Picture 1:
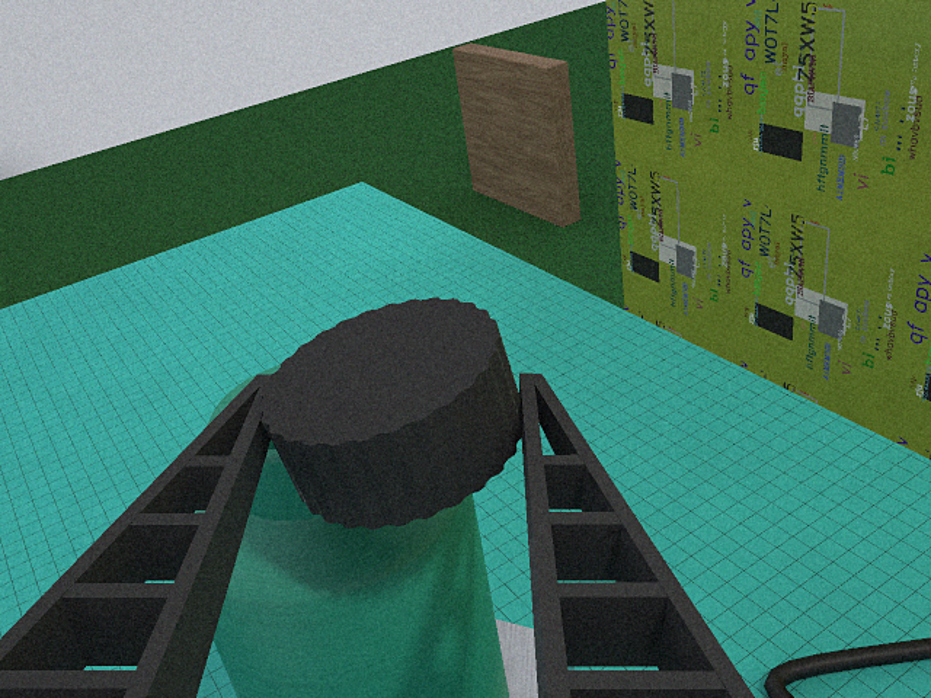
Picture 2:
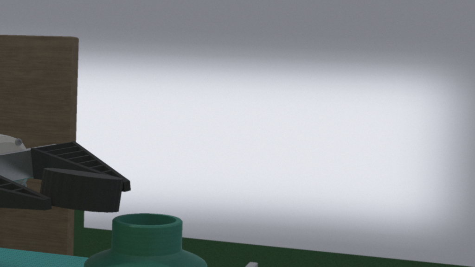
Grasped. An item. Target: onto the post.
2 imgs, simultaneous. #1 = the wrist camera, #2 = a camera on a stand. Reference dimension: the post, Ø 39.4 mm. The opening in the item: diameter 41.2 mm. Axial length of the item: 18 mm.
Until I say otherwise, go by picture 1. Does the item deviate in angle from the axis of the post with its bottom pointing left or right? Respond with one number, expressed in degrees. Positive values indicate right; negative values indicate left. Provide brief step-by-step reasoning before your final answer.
Bottom at (410, 443)
10 mm back along its center line: (393, 401)
If it were straight, that would be at (400, 400)
The difference has a component of 7.5 px left
At about 5.51 px/mm, that's 7.5 / 5.51 = 1.4 mm
Its top leans asin(1.4 / 10) = 8° that way, so its bottom points right
Final answer: +8
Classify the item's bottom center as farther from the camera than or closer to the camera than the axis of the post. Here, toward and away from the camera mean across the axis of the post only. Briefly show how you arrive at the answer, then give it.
Picture 1: bottom at (410, 443), post at (295, 403)
Picture 2: bottom at (79, 205), post at (147, 219)
Let g be the gap along the axis, d the offset away from picture 1's camera, and s the offset to the right in picture 1
s ≈ 20.1 mm
In picture 1 it looks -13.3 mm out along the axis: 0.85 g + 0.52 d - 0.03 s = -13.3
In picture 2 it looks -38.6 mm across the axis (right is positive): 0.76 d - 0.64 s = -38.6
Solving: g = 5.8 mm, d = -33.9 mm
Final answer: closer
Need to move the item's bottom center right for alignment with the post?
no
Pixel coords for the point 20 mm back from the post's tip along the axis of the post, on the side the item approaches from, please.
(272, 325)
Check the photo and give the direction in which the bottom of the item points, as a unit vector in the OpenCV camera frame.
[0.28, 0.82, 0.50]
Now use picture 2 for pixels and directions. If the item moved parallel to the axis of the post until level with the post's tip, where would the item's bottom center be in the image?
(78, 216)
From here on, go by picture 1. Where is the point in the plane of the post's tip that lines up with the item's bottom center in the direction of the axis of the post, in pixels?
(415, 467)
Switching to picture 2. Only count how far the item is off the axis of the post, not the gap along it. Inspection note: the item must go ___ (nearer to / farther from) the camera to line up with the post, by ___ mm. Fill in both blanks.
Nearer to, 8.1 mm
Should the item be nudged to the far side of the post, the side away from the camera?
No
